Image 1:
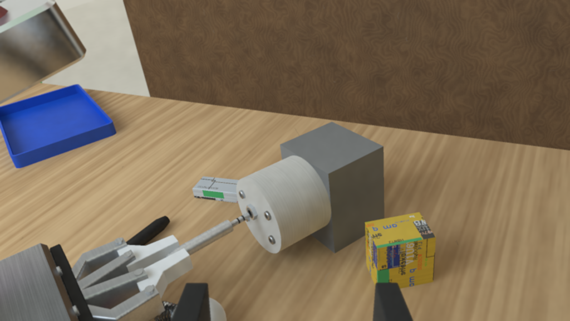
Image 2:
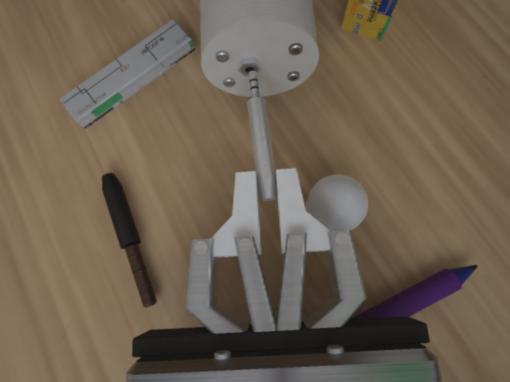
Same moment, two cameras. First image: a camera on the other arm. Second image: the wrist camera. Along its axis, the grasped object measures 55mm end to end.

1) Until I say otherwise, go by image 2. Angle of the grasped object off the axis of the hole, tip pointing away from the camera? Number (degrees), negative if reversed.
0
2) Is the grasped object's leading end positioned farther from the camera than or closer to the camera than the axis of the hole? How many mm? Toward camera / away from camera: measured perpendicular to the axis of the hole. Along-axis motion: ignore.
0.1 mm farther
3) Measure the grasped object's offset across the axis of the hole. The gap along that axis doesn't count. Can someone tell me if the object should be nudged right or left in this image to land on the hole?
It should be nudged left.
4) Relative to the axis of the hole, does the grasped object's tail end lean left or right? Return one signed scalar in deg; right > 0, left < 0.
3
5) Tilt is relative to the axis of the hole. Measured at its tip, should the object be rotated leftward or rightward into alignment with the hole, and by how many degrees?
Rightward, 3°
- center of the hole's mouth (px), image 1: (249, 212)
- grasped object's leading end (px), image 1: (249, 214)
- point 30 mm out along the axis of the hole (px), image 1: (206, 234)
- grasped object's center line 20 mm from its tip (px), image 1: (221, 230)
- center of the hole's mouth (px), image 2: (249, 69)
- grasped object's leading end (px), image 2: (252, 72)
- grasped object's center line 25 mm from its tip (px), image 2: (259, 126)
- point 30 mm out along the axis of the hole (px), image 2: (253, 135)
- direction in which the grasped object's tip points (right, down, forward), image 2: [-0.12, -0.96, 0.24]
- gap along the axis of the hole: 1.2 mm
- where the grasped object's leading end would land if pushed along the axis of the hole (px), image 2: (252, 69)
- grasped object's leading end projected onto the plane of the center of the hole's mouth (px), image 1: (250, 213)
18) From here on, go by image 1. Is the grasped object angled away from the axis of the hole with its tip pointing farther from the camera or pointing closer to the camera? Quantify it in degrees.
2° farther
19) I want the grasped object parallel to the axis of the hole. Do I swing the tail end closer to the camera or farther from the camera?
farther
